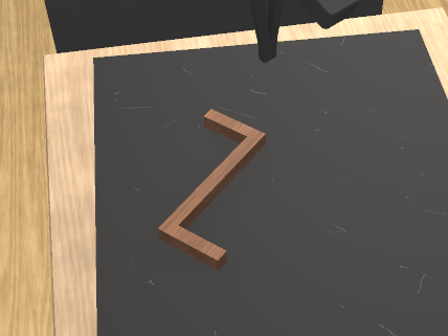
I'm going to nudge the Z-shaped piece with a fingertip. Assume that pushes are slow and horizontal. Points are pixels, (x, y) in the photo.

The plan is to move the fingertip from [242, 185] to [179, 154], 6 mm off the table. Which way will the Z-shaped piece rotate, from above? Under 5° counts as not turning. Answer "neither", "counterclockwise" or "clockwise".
counterclockwise
